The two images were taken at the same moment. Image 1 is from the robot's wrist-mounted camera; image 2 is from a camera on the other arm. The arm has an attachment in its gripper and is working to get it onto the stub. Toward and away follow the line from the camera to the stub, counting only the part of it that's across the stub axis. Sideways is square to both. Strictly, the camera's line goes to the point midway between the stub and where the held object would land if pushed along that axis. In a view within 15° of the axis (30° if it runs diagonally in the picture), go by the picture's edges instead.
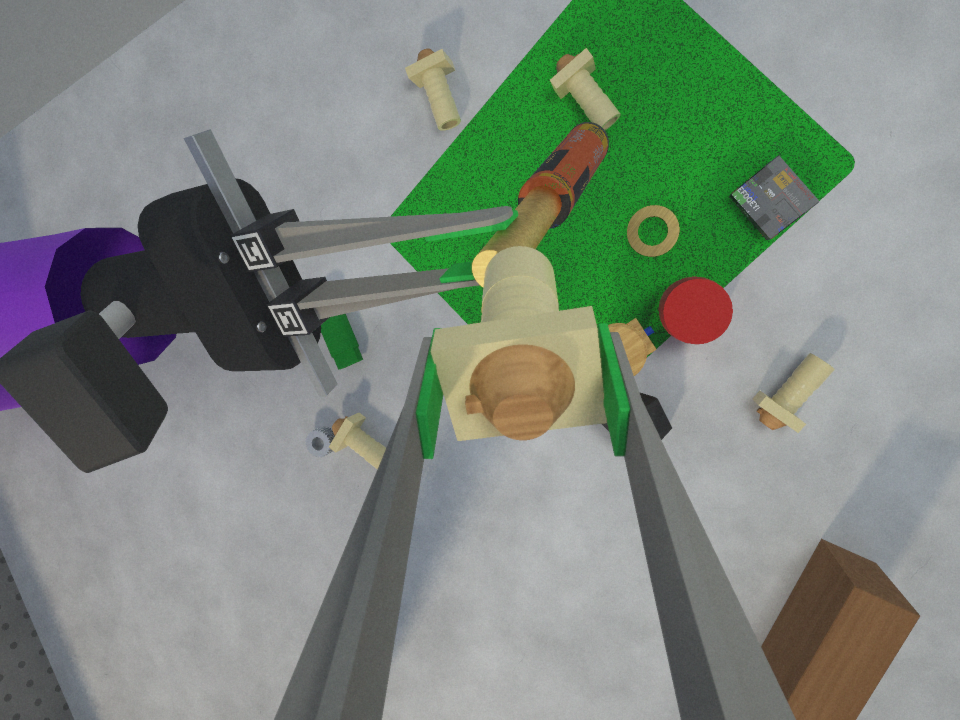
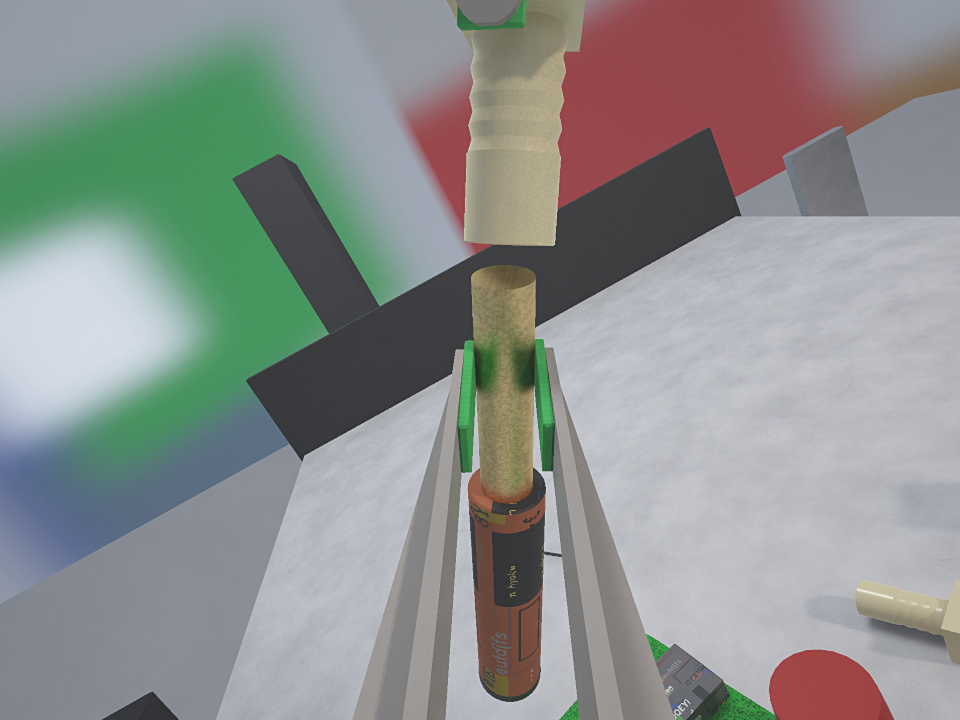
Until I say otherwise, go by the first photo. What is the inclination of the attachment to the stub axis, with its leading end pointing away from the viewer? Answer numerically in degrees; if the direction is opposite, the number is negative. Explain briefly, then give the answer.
Leading end at (519, 278)
50 mm back along its center line: (521, 371)
If it were straight, that would be at (460, 369)
The difference has a component of 26.3 px toward the viewer
At about 3.11 px/mm, that's 26.3 / 3.11 = 8.5 mm
Its rear end leans asin(8.5 / 50) = 10° that way, so its leading end points away from the viewer
So: 10
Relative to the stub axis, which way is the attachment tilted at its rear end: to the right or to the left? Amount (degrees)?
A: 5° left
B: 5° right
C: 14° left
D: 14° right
D
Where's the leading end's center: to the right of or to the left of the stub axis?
Right
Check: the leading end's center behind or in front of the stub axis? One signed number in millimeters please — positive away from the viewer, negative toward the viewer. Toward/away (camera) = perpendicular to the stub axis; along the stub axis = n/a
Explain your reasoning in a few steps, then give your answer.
The first photo: leading end at (519, 278), stub at (493, 271)
The second photo: leading end at (509, 243), stub at (503, 276)
Let g be the gap along the axis, d the offset away from the first photo's camera, and s the offset to the right in the first photo
s ≈ 8.0 mm
In the first photo it looks -3.1 mm out along the axis: 0.54 g + 0.84 d - 0.03 s = -3.1
In the second photo it looks 8.0 mm out along the axis: 0.92 g - 0.28 d + 0.26 s = 8.0
Solving: g = 4.5 mm, d = -6.3 mm
So: -6.3
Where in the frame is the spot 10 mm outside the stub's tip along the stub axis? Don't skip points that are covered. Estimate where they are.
(483, 285)
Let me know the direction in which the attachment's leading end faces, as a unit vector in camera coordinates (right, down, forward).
[0.03, -0.57, 0.82]
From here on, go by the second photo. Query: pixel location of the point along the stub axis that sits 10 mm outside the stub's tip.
(502, 234)
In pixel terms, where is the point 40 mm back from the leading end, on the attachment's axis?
(518, 62)
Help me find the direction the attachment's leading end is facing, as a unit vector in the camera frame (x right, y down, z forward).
[-0.04, 0.97, 0.23]
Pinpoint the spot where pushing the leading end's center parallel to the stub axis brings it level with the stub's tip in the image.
(509, 260)
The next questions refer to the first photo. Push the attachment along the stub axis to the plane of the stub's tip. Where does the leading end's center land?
(523, 272)
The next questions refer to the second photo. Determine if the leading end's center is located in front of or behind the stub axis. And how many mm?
Behind, 10.1 mm
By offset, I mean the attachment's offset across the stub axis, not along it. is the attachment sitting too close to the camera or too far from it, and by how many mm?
too far from the camera, 10.1 mm
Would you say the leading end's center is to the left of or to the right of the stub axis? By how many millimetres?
Right, 1.5 mm
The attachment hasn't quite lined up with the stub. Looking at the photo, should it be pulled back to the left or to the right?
It should be pulled back to the left.
